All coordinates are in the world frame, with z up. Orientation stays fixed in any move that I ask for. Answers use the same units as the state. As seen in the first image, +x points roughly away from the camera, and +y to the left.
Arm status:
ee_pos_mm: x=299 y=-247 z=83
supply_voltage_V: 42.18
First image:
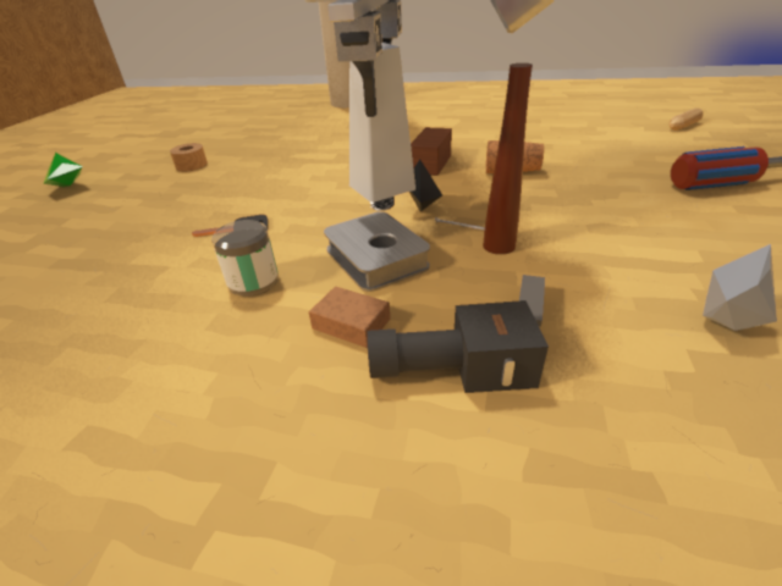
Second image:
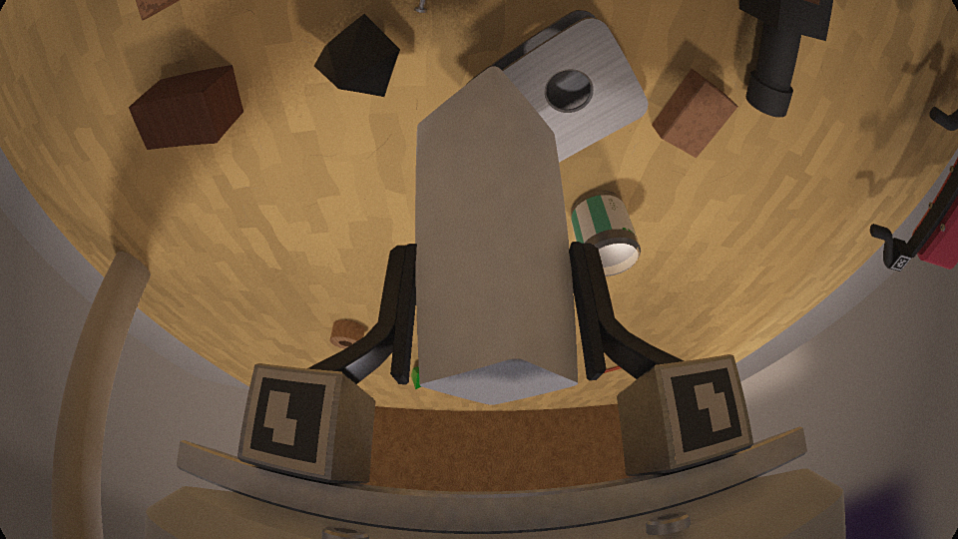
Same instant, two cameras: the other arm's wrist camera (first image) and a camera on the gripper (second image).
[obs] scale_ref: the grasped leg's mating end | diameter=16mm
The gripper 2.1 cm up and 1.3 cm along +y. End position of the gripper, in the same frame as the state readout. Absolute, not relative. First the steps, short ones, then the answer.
Now at x=299 y=-247 z=83
Move by x=0 y=13 z=21
x: 299 + 0 = 299
y: -247 + 13 = -234
z: 83 + 21 = 104
Answer: x=299 y=-234 z=104
